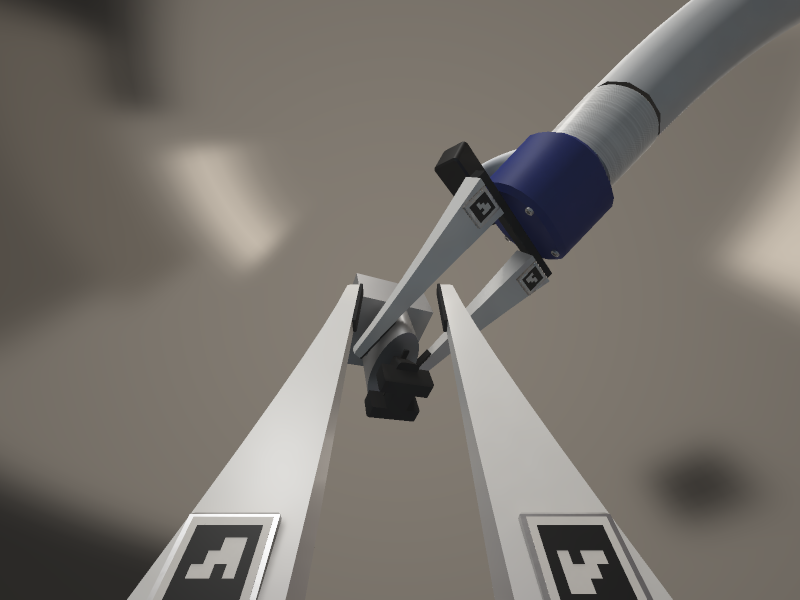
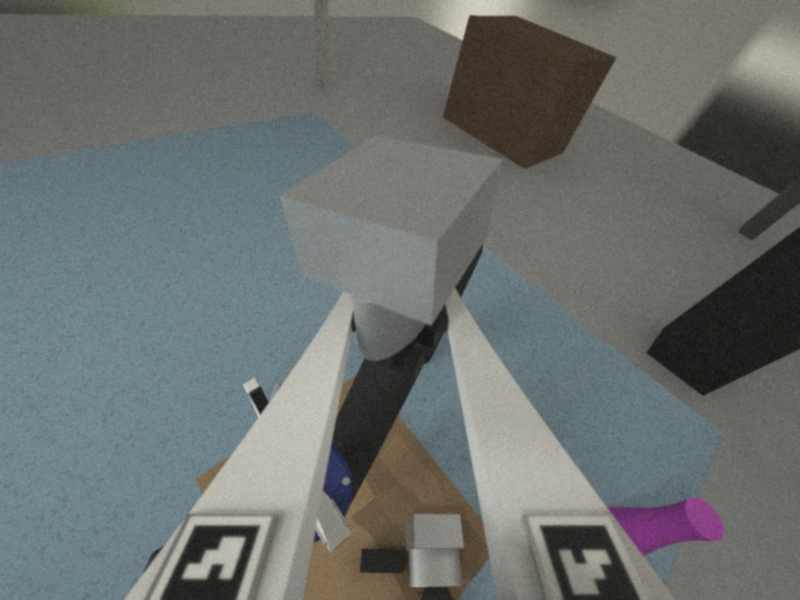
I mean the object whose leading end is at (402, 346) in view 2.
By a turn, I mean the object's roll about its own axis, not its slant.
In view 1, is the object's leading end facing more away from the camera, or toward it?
Toward
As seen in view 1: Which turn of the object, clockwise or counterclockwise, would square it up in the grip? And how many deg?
Clockwise, 28°
